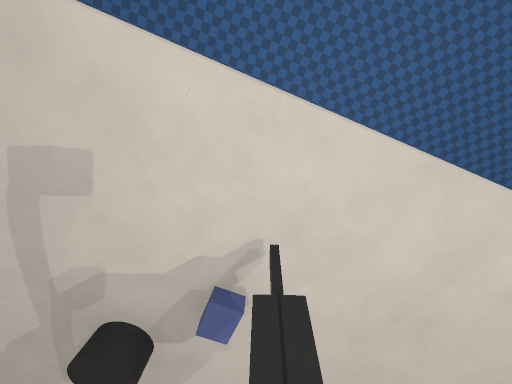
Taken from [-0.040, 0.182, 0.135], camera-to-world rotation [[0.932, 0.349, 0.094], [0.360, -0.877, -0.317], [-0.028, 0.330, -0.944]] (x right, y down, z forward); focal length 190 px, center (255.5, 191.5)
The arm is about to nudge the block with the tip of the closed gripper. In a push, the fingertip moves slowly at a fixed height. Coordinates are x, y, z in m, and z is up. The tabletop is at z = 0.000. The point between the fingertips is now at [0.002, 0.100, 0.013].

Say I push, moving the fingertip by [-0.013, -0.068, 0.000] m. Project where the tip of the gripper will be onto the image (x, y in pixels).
[230, 307]

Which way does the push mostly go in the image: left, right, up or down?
down

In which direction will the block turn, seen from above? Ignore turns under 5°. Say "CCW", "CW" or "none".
none

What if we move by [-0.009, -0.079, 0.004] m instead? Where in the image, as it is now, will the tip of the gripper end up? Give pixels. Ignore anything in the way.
[229, 321]

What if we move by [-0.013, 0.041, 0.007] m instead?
[280, 204]

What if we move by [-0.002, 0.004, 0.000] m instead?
[273, 247]

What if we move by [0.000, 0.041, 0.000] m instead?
[296, 207]
